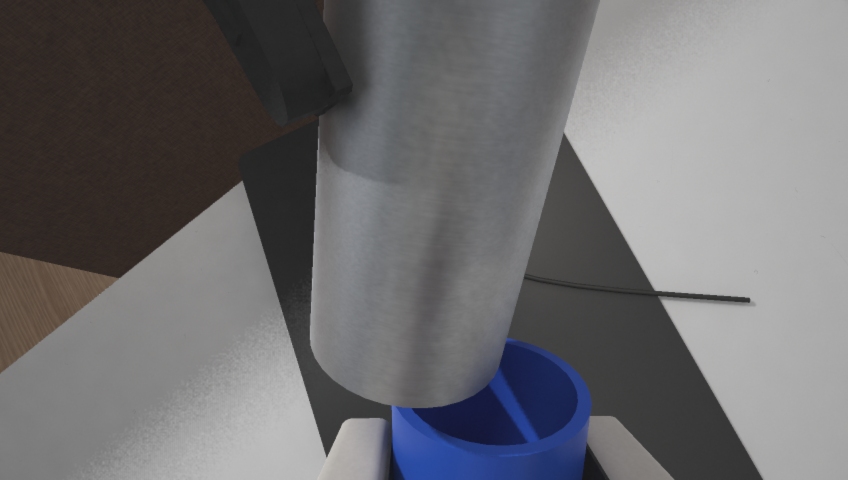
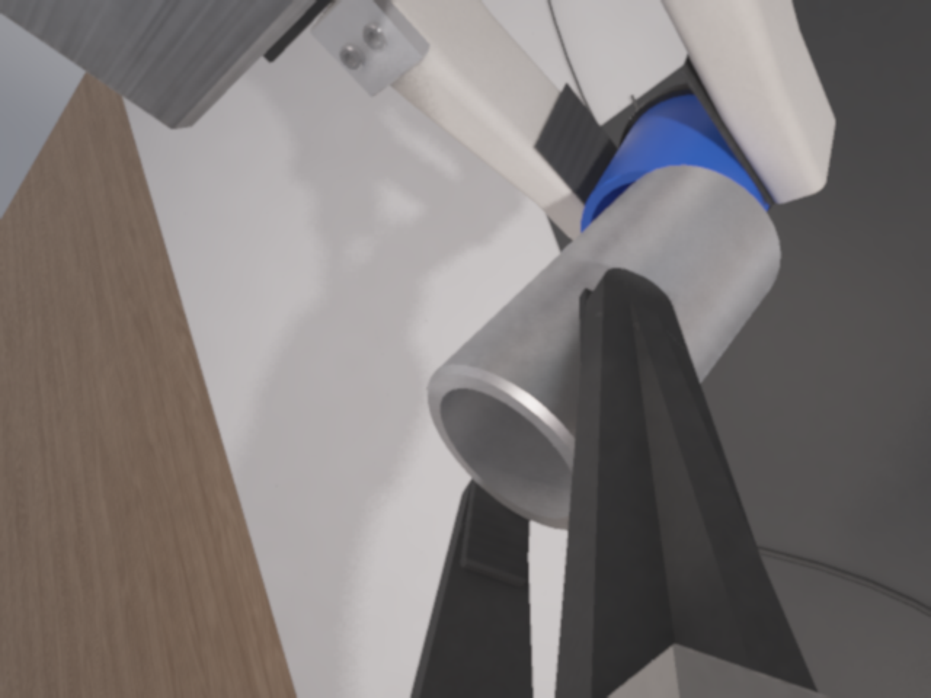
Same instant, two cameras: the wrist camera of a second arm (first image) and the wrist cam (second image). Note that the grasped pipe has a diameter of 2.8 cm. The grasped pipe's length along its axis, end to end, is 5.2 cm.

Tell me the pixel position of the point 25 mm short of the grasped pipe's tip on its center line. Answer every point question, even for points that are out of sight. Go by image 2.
(615, 331)
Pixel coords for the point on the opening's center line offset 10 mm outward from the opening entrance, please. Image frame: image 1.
(491, 329)
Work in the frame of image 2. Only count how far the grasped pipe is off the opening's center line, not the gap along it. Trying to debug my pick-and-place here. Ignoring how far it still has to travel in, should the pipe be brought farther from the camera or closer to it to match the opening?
Farther
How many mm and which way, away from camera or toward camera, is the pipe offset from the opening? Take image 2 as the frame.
13.1 mm toward the camera.
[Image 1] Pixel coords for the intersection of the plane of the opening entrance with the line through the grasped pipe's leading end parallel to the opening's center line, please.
(407, 403)
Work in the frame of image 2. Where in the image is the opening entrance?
(660, 243)
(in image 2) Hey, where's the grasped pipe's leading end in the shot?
(693, 243)
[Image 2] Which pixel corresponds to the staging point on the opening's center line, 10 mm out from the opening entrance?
(643, 276)
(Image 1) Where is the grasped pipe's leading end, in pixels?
(407, 335)
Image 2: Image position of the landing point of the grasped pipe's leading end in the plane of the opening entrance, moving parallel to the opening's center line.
(712, 201)
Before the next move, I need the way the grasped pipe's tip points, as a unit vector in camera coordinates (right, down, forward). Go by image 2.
[0.63, -0.60, 0.50]
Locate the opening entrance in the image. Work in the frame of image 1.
(488, 383)
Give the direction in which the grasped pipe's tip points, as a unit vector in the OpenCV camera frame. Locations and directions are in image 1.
[-0.14, 0.89, 0.43]
